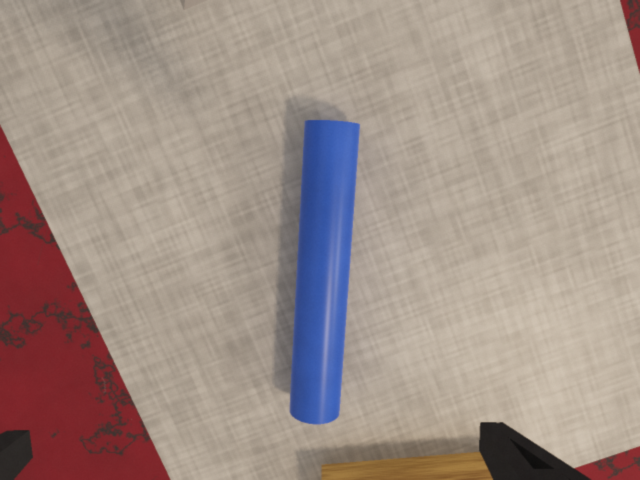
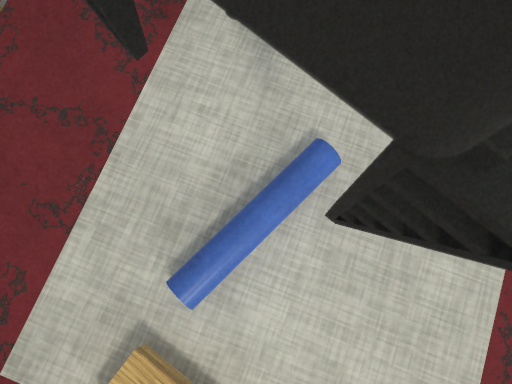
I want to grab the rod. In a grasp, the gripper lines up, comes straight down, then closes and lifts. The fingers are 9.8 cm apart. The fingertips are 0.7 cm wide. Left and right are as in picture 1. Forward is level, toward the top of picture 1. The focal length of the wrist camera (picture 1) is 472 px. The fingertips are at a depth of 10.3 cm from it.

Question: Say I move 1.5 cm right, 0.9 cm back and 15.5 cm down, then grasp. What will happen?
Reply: It's held firmly, and lifts cleanly.

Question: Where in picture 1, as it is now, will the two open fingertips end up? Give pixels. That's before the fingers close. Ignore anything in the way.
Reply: (233, 292) and (413, 289)

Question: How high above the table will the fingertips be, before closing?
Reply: 1.5 cm
